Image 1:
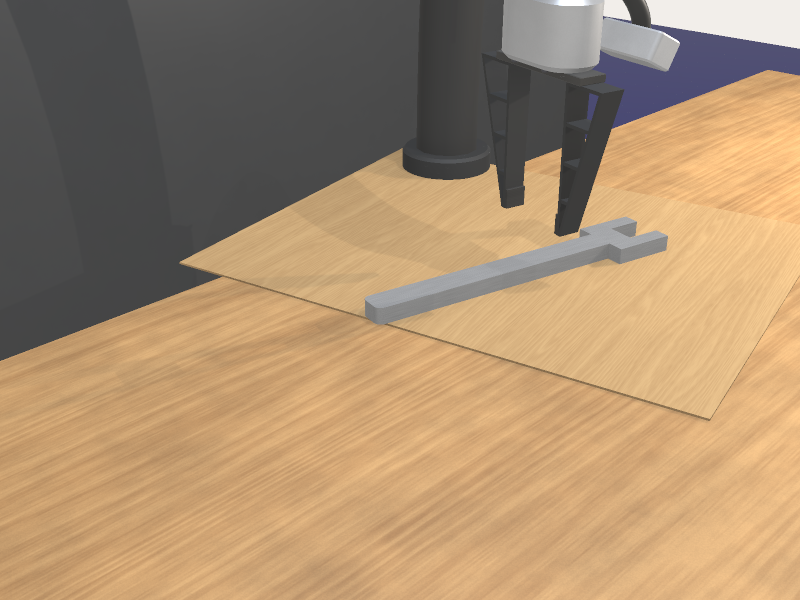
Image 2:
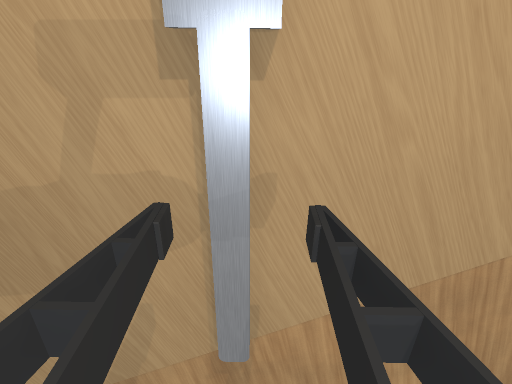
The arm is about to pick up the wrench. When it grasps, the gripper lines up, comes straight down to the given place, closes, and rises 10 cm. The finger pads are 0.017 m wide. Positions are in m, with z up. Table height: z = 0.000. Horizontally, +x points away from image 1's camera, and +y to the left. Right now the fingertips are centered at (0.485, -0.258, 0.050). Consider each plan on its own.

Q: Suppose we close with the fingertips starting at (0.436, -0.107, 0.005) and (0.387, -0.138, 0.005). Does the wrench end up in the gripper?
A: No

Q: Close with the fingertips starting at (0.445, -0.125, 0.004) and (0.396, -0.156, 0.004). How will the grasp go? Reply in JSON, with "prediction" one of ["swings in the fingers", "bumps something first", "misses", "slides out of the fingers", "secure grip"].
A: {"prediction": "swings in the fingers"}
